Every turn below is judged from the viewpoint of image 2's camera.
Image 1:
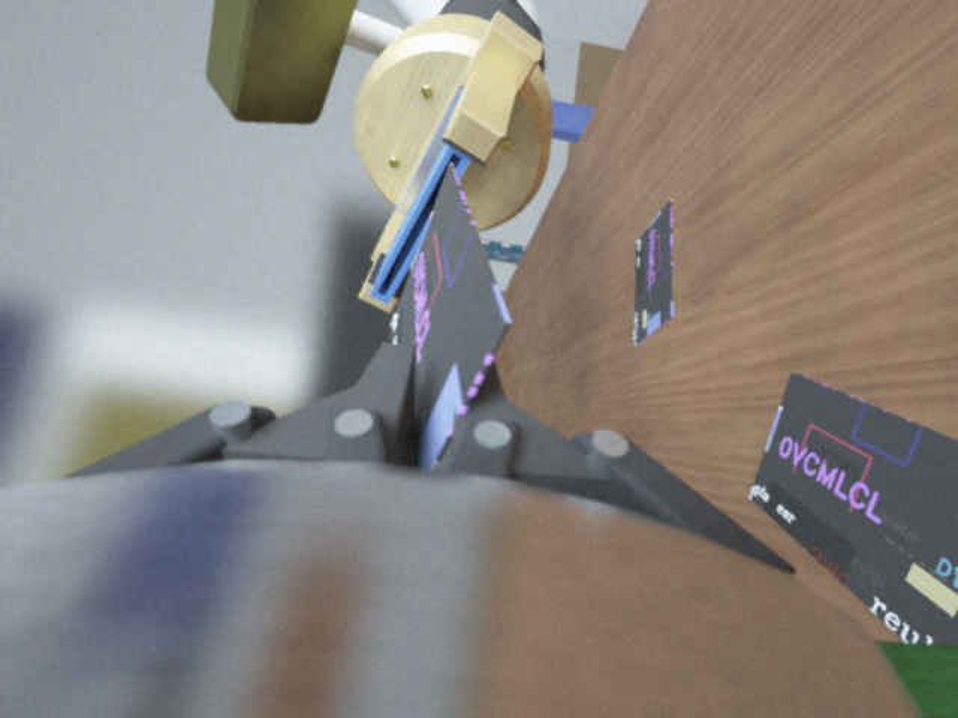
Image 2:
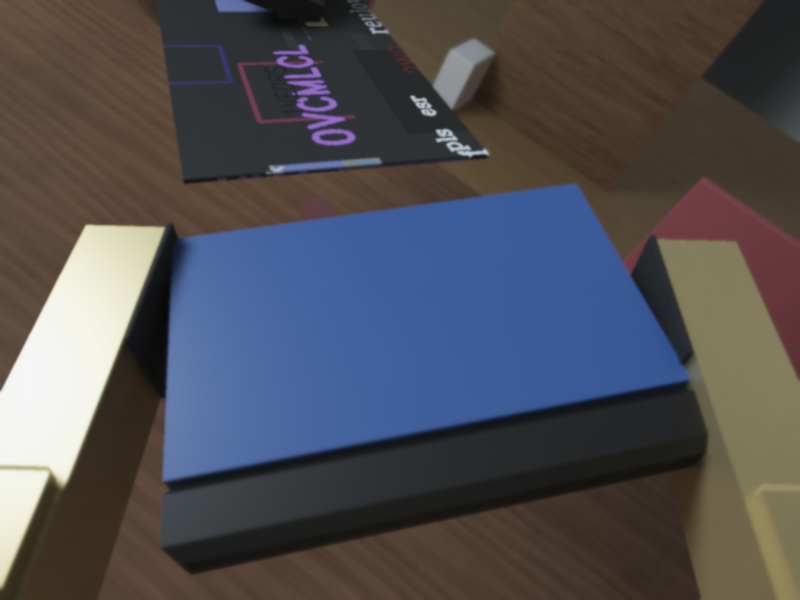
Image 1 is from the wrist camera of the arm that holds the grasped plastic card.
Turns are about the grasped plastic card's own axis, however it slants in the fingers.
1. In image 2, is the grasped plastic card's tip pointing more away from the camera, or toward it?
toward

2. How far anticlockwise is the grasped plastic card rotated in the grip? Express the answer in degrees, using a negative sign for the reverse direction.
+17
